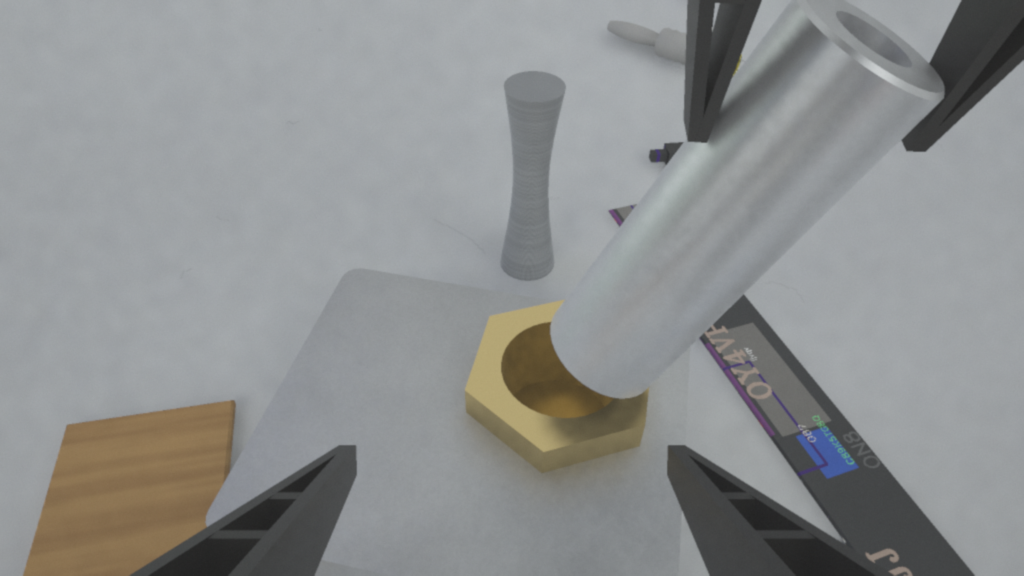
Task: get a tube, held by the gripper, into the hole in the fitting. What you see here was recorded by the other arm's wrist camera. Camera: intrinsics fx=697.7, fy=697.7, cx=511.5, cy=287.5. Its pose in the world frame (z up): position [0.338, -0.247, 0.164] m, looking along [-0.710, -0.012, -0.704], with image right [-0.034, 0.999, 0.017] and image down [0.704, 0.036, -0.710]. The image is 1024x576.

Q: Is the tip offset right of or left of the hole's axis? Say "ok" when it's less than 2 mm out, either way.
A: right

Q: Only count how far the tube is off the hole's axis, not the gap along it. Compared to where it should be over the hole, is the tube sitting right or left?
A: right

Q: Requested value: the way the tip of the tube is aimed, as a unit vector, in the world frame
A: [-0.02, -0.40, -0.92]

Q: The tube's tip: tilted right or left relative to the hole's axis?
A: left

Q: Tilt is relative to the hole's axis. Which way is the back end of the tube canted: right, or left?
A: It's canted right.

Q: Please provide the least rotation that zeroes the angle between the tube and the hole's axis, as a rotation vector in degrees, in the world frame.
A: [24, -1, 0]

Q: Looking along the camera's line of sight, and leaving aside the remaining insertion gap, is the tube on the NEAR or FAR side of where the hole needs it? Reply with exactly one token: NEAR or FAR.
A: NEAR

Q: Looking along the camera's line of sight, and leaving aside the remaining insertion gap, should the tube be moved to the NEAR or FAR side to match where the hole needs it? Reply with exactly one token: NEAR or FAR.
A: FAR

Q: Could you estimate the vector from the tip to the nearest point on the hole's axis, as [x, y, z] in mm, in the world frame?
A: [-2.0, -8.4, 0.0]

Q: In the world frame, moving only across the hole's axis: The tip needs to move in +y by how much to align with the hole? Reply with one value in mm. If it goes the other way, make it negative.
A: -8.4

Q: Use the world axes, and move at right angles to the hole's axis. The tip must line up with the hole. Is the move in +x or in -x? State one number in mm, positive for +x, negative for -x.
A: -2.0
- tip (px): [602, 347]
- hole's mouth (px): [562, 366]
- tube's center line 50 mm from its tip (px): [744, 186]
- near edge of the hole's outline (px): [554, 416]
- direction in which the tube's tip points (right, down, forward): [-0.41, 0.63, 0.66]
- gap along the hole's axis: 9.8 mm
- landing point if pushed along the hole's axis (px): [598, 374]
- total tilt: 24°
